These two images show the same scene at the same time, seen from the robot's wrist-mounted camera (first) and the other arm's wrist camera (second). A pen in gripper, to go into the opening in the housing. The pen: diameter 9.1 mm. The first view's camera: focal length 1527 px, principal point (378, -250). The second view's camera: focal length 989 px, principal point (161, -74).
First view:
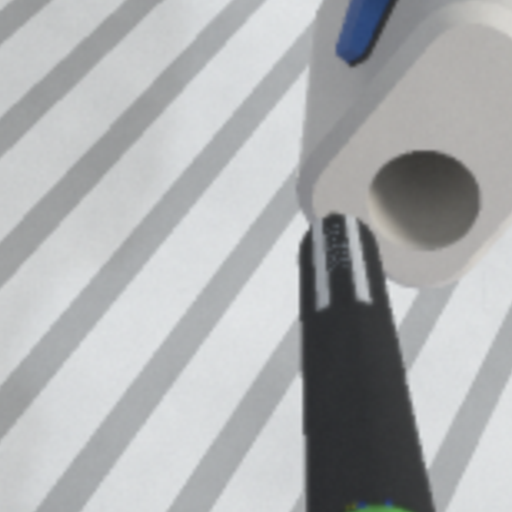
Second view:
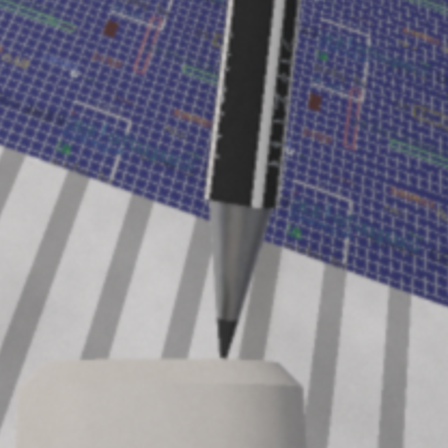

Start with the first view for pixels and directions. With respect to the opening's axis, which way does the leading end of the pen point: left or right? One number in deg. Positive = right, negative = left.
-3.6
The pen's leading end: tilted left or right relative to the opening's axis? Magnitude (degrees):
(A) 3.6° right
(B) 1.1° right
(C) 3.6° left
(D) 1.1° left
C
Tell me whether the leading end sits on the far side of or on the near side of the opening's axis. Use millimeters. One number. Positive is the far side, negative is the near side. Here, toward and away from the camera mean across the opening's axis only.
0
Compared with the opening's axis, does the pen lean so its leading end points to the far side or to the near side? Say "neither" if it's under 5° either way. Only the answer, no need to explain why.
far side
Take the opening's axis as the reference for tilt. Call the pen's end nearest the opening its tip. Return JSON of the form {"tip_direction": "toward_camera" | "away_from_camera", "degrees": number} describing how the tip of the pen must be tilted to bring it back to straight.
{"tip_direction": "toward_camera", "degrees": 17.9}
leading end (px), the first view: (333, 214)
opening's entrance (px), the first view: (424, 201)
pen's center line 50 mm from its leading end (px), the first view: (350, 356)
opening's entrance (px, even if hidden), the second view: (147, 376)
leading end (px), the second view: (223, 357)
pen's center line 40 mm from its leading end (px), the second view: (262, 21)
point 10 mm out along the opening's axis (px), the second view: (148, 280)
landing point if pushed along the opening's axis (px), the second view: (223, 380)
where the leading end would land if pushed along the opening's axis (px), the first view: (334, 203)
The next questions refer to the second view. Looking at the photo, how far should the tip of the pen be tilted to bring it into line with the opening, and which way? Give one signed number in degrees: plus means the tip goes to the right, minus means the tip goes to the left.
8.1°
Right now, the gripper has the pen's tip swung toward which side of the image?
Left
